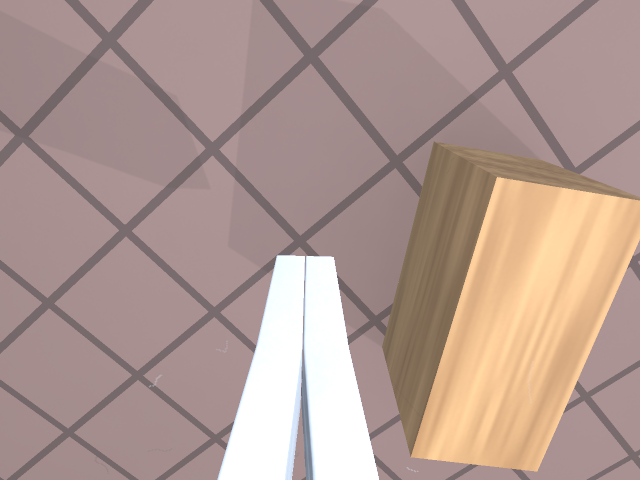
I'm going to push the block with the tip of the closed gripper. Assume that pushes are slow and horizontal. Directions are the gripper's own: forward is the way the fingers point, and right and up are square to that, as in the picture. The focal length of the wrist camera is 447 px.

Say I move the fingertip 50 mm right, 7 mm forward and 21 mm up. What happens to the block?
It slides, and turns clockwise by about 35° (seen from above).

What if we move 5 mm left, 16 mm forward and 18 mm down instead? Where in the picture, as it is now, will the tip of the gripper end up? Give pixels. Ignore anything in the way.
[288, 291]

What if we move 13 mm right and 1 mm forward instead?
[357, 288]

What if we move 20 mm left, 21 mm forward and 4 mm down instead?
[233, 241]

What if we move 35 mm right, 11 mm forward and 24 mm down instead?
[424, 321]
